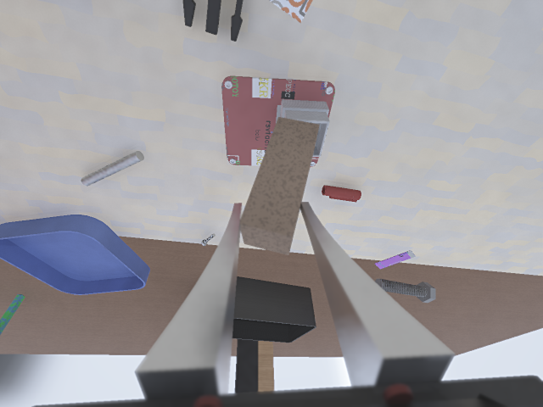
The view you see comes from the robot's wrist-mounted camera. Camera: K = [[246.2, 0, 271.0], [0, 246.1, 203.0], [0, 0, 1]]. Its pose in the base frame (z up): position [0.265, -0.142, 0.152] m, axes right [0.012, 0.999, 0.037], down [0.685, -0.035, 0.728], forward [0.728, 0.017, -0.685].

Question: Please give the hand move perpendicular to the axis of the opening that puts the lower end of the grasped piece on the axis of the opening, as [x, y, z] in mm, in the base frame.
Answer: [15.9, 9.2, 0.0]
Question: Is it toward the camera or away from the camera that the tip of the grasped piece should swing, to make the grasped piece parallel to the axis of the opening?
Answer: Away
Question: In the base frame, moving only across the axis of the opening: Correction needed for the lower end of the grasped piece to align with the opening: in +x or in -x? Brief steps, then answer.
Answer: Move right ≈ 4.7 mm, along [-0.26, 0.97, 0.00]
Move away from the camera ≈ 17.7 mm, along [0.97, 0.26, 0.00]
x: 4.7 × -0.26 + 17.7 × 0.97 = 15.9 mm
Answer: +x
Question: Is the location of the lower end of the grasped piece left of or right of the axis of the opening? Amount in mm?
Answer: Left, 4.7 mm
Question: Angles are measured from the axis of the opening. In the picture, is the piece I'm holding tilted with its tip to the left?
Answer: No
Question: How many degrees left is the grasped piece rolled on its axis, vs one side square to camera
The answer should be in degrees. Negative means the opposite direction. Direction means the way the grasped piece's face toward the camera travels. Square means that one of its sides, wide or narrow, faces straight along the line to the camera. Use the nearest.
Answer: 7
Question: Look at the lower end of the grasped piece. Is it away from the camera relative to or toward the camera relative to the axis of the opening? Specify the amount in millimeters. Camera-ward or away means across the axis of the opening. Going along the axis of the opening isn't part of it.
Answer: Toward, 17.7 mm
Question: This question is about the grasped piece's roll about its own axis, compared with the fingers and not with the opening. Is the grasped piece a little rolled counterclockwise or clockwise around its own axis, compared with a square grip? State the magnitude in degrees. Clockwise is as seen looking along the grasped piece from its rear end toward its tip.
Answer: Counterclockwise, 2 degrees
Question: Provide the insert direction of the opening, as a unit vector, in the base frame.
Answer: [0.00, 0.00, -1.00]
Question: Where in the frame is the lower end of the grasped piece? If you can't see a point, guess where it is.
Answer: (297, 135)
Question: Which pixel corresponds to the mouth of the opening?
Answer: (304, 139)
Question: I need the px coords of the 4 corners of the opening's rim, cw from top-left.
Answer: (288, 121), (327, 123), (319, 155), (284, 154)
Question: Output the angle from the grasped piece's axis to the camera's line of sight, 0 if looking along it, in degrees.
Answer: 44 degrees
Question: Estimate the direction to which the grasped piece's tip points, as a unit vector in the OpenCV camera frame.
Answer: [0.26, -0.83, 0.49]
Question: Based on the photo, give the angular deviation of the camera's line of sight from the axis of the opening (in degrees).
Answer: 34 degrees
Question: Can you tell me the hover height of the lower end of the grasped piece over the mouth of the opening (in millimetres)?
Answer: 19.9 mm
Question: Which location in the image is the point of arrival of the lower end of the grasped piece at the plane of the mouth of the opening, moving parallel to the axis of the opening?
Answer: (294, 120)
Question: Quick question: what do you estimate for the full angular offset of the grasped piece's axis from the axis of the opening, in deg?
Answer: 21 degrees
